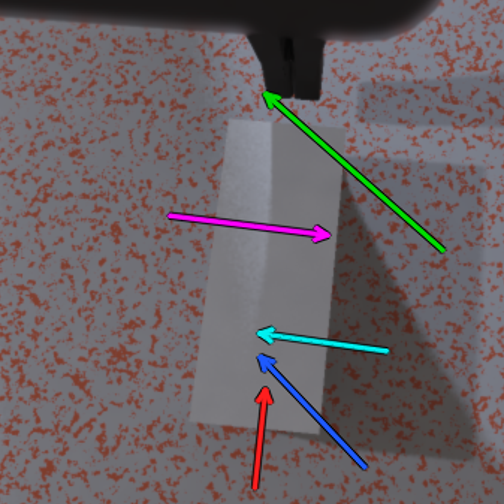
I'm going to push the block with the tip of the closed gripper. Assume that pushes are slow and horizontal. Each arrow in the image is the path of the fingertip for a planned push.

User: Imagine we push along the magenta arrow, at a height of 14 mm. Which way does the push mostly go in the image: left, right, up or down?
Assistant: right

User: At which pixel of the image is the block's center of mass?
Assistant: (275, 277)

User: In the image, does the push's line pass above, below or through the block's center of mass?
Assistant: Above it

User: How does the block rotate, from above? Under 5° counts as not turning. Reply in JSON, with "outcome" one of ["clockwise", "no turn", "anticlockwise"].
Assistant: {"outcome": "clockwise"}
